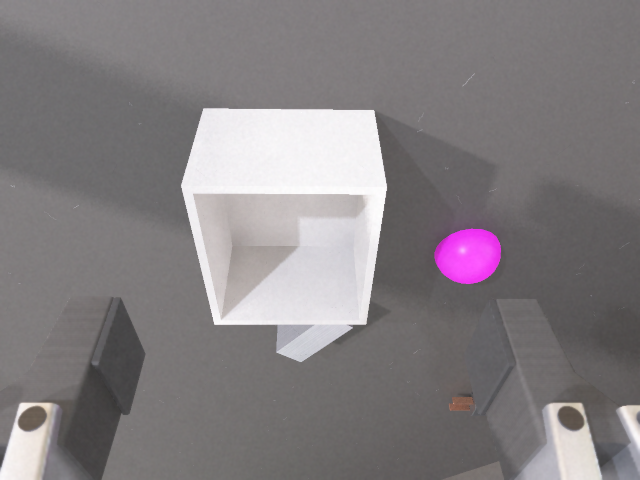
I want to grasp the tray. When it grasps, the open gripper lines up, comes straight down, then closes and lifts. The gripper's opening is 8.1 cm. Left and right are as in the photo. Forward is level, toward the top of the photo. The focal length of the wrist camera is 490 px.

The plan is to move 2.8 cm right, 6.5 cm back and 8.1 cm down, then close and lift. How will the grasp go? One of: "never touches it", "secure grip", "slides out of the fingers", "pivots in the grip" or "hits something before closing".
never touches it

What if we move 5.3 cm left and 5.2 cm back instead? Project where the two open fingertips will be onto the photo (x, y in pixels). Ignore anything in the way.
(9, 423) and (269, 423)

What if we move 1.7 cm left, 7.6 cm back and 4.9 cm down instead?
(173, 331) and (367, 332)

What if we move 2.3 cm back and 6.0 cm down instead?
(194, 222) and (421, 225)

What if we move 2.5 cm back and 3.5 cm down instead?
(182, 279) and (432, 281)

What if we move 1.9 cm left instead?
(52, 327) and (393, 329)

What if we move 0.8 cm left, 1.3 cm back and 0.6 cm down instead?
(125, 335) and (429, 336)

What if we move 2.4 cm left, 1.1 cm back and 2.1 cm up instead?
(14, 435) and (378, 435)
